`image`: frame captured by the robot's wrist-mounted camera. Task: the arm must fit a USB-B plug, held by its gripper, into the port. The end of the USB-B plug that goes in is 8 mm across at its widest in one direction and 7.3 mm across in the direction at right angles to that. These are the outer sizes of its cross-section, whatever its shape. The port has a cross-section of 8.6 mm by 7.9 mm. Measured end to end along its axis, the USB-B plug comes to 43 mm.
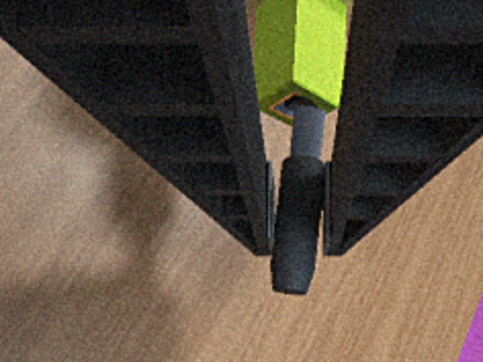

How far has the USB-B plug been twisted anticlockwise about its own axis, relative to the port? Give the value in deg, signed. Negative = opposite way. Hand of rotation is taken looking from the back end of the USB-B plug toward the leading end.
41
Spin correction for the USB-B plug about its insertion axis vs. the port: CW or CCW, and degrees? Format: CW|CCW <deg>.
CW 41
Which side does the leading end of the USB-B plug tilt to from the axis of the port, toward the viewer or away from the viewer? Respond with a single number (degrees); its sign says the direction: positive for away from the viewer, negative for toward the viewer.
-1
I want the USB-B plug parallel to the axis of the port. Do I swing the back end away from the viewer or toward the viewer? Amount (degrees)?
1° toward
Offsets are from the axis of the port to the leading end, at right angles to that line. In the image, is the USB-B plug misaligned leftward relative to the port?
No
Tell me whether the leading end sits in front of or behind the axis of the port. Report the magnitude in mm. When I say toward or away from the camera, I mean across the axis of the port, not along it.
0.5 mm in front
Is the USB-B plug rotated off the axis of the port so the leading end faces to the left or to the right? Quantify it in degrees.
4° right
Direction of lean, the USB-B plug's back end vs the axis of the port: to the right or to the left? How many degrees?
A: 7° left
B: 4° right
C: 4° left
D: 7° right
C
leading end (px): (310, 114)
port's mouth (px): (295, 107)
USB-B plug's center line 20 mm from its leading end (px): (300, 197)
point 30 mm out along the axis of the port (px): (289, 232)
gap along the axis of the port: 1.6 mm
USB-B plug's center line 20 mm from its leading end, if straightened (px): (305, 197)
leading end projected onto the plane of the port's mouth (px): (310, 107)
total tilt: 4°
